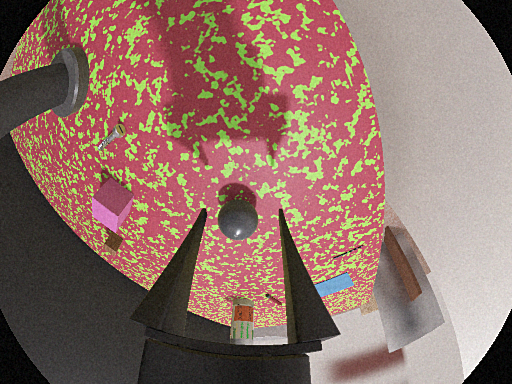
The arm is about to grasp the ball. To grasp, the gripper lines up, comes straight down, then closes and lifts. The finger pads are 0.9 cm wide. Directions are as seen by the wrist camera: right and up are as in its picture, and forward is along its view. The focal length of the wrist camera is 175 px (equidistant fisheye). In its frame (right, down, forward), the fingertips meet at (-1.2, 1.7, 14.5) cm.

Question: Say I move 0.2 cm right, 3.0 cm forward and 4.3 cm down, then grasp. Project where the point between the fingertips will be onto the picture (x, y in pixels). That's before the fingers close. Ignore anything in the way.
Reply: (246, 249)

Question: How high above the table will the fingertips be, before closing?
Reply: 4.9 cm

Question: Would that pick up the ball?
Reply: No

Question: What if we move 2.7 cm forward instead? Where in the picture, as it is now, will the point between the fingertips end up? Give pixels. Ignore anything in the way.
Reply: (244, 208)

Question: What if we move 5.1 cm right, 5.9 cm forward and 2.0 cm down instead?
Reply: (288, 222)

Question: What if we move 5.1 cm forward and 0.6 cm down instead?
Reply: (245, 212)

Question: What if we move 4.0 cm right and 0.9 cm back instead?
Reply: (291, 213)
